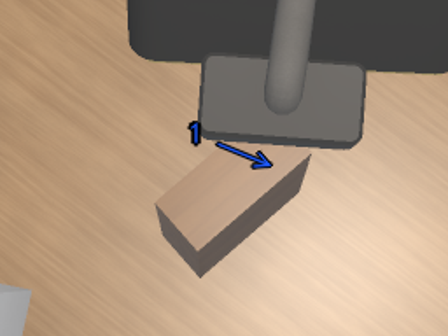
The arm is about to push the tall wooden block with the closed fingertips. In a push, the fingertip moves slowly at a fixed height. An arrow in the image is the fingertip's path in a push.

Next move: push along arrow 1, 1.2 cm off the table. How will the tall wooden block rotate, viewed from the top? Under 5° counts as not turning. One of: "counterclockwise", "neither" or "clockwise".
clockwise
